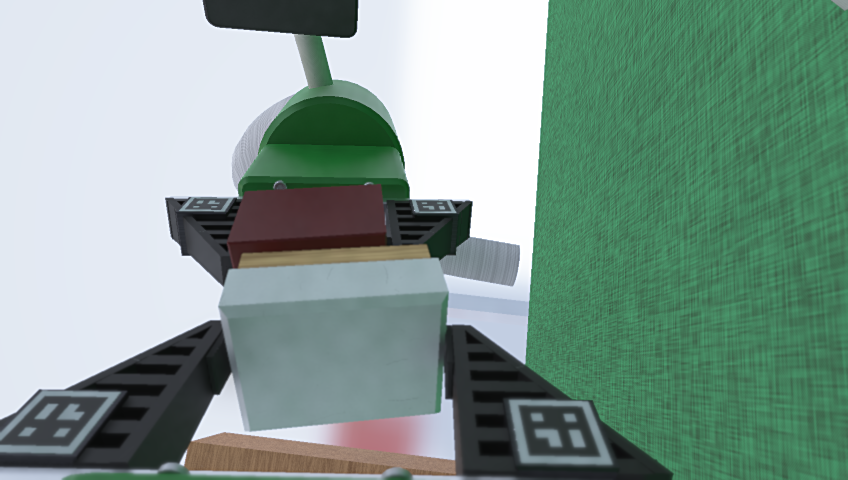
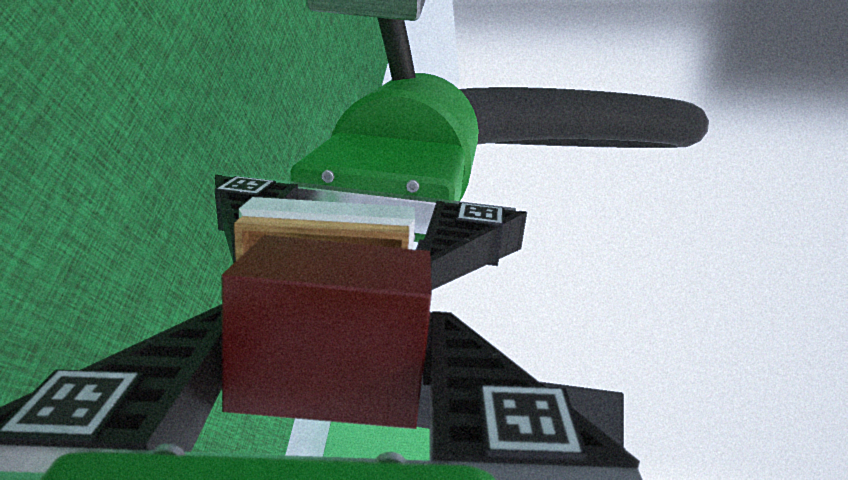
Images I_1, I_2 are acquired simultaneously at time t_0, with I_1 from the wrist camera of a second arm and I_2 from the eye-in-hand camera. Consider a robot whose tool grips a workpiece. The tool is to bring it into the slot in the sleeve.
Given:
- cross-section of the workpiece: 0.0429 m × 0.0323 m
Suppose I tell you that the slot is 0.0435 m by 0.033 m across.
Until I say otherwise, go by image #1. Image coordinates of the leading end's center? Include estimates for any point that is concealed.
[314, 285]

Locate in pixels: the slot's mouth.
[340, 305]

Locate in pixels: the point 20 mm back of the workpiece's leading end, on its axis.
[317, 247]

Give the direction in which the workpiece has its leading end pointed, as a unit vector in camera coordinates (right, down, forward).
[0.12, 0.53, -0.84]

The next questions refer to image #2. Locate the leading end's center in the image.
[343, 299]

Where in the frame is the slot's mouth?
[321, 290]

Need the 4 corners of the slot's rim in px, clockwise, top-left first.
[241, 230], [402, 239], [395, 345], [245, 338]

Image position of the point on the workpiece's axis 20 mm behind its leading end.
[331, 333]

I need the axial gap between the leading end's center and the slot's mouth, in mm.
8 mm

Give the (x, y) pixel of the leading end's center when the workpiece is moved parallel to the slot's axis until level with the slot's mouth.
[347, 287]

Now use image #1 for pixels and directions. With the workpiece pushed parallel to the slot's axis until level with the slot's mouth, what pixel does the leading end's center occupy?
[313, 303]

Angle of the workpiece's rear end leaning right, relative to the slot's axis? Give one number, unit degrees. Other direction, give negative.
+1

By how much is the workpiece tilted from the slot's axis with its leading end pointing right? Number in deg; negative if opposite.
-1

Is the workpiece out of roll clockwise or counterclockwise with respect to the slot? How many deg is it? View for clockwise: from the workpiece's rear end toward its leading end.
Clockwise, 2 deg

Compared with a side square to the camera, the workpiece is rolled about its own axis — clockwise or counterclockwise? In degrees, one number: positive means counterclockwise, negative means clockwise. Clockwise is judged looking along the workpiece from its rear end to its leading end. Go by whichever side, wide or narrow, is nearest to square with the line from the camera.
-10

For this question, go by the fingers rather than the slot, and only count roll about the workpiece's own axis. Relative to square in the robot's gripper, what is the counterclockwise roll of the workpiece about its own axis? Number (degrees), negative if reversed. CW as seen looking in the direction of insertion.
-4

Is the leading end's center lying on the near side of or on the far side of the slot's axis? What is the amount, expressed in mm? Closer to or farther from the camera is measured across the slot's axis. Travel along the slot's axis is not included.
Near side, 1 mm

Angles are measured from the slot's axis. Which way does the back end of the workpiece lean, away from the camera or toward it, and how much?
Toward the camera, 2 degrees.

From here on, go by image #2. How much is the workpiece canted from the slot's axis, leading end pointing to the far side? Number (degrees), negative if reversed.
+1

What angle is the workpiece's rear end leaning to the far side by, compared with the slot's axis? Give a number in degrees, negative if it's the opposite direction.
-1

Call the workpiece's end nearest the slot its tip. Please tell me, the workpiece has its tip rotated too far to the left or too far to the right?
Too far to the right.

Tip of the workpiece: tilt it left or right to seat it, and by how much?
Left by 2°
